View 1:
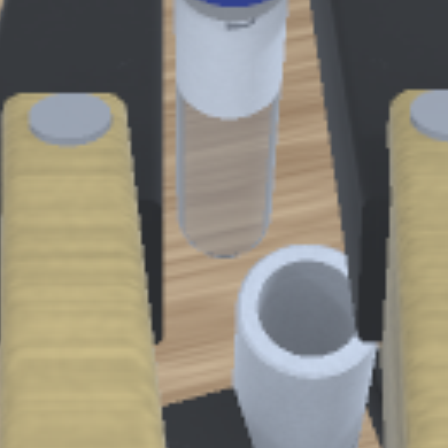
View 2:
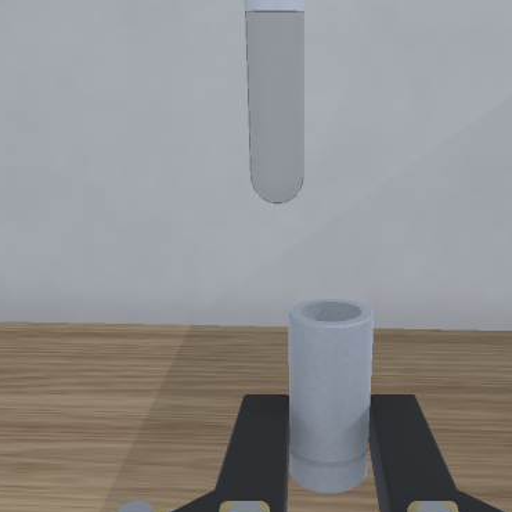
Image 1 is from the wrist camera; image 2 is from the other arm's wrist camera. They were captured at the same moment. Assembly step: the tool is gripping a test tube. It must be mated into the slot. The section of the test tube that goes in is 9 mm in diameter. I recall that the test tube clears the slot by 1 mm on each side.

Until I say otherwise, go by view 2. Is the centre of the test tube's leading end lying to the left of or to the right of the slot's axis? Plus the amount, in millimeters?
Left, 9.3 mm

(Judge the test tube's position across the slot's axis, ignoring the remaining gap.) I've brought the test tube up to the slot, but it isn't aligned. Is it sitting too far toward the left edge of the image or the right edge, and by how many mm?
The left edge, 9.3 mm

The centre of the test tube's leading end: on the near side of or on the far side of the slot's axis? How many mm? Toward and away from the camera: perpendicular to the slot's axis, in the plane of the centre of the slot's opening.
Far side, 1.6 mm

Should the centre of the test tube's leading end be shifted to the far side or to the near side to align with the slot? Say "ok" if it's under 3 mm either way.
ok
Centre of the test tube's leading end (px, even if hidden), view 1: [223, 232]
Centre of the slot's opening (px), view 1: [309, 307]
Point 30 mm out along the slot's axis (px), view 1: [326, 165]
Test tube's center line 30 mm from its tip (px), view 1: [229, 64]
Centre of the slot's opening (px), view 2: [331, 311]
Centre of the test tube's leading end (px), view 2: [277, 202]
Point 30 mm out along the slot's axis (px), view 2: [333, 134]
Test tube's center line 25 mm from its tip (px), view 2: [275, 38]
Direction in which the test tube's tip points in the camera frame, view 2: [0.00, 0.89, 0.45]
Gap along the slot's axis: 18.8 mm
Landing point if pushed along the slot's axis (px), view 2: [279, 308]
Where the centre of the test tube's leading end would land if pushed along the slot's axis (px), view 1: [220, 317]

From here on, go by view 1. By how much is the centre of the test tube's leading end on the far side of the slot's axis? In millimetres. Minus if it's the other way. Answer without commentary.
-2.0

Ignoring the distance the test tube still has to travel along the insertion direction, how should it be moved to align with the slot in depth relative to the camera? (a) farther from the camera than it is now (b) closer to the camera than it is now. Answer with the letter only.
a
